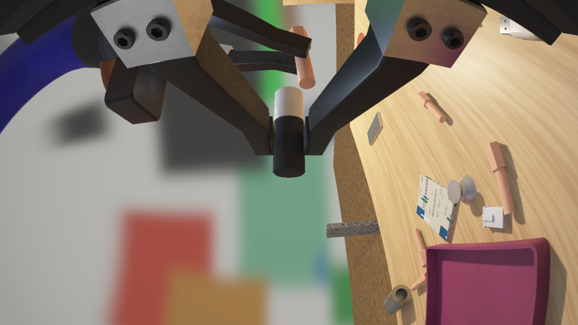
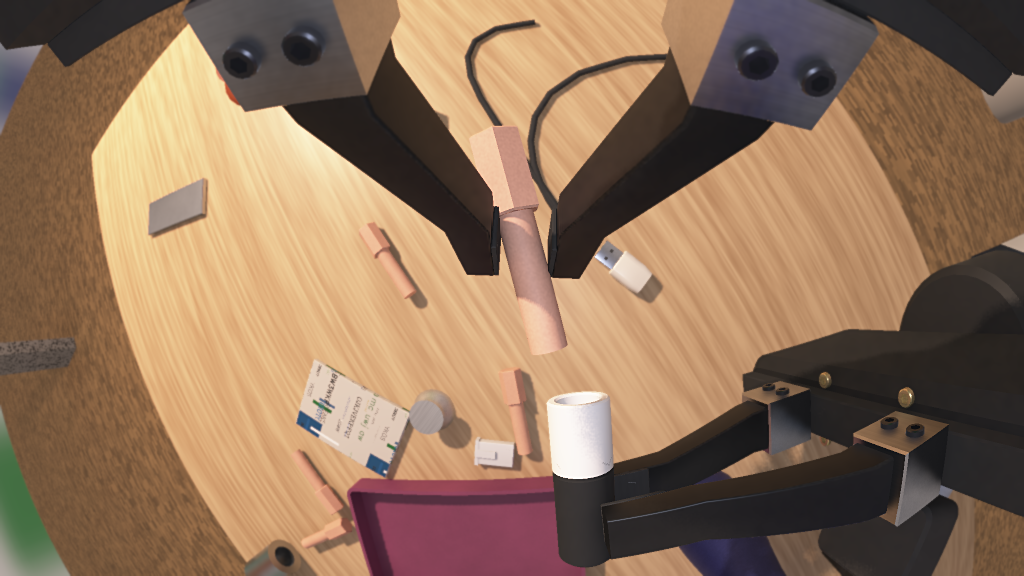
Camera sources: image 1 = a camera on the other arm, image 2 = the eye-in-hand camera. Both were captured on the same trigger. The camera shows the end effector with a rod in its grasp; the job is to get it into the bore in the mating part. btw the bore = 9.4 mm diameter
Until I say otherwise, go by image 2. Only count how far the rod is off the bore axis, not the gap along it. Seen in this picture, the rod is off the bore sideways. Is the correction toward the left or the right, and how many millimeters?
Toward the right, 5 mm
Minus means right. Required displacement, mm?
-5 mm
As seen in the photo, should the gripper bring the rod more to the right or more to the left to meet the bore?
It should bring it more to the right.
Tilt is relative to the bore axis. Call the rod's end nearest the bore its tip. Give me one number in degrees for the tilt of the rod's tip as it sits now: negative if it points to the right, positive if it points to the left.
-9°
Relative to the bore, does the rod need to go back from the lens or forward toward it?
Forward toward the lens, 9 mm.
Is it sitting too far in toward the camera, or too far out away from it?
Too far out away from it
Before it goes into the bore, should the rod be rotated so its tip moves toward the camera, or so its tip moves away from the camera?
It should be rotated so its tip moves toward the camera.
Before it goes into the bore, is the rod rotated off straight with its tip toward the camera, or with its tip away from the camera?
It's rotated with its tip away from the camera.
